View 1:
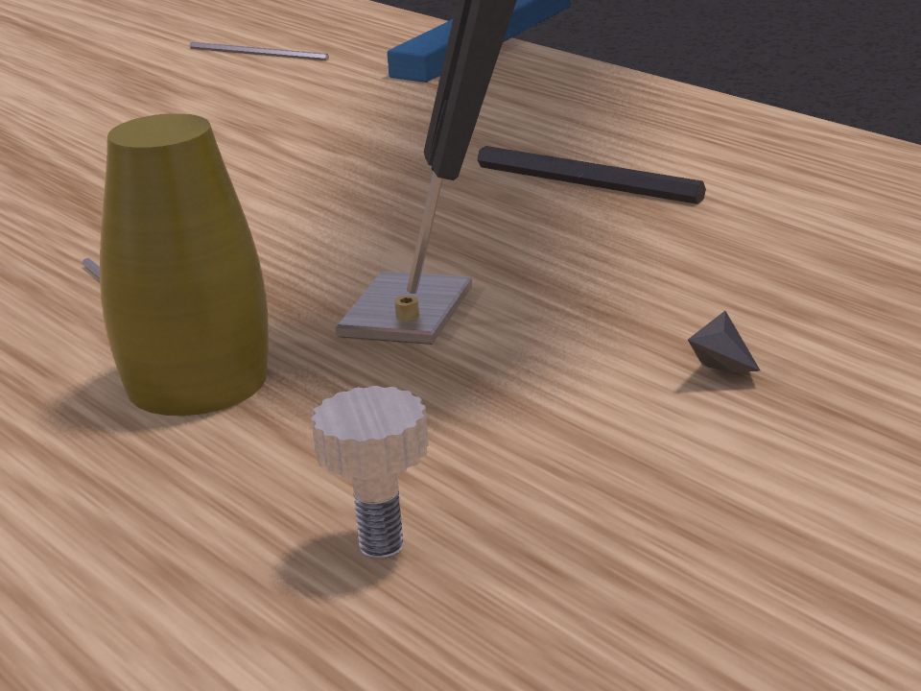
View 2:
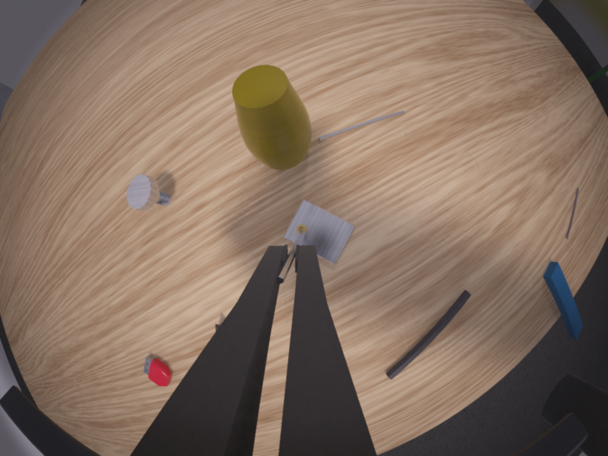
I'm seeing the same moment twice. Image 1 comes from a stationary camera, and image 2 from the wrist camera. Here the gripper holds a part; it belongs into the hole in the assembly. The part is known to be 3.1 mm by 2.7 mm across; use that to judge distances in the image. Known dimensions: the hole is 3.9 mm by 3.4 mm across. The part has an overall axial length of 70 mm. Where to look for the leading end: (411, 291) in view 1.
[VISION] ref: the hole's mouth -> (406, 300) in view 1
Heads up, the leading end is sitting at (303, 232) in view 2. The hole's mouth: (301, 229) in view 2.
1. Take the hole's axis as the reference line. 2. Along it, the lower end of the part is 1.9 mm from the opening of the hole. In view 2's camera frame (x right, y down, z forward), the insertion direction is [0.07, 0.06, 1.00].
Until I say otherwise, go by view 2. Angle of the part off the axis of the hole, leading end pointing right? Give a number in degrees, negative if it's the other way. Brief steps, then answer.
Leading end at (303, 232)
50 mm back along its center line: (289, 260)
If it were straight, that would be at (294, 226)
The difference has a component of 5.6 px left
At about 2.5 px/mm, that's 5.6 / 2.5 = 2.2 mm
Its back end leans asin(2.2 / 50) = 3° that way, so its leading end points right
So: 3
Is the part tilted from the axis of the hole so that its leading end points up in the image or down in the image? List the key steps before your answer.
Leading end at (303, 232)
50 mm back along its center line: (289, 260)
If it were straight, that would be at (294, 226)
The difference has a component of 34.0 px down in the image
At about 2.51 px/mm, that's 34.0 / 2.51 = 13.5 mm
Its back end leans asin(13.5 / 50) = 16° that way, so its leading end points up in the image
So: Up
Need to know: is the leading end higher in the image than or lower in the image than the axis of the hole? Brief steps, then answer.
Leading end at (303, 232), hole at (301, 229)
Gap along the axis ≈ 1.9 mm
Pushed straight in, it lands at (303, 232)
Its miss has a component of 3.0 px down in the image
Scale that way ≈ 1.63 px/mm
Offset = 3.0 / 1.63 = 1.8 mm
So: Lower
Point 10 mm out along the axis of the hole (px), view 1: (403, 267)
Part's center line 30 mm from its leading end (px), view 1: (434, 191)
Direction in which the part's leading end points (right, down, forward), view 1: [-0.21, 0.88, 0.43]
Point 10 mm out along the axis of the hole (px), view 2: (300, 228)
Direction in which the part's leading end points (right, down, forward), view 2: [0.11, -0.21, 0.97]
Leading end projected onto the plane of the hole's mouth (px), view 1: (412, 298)
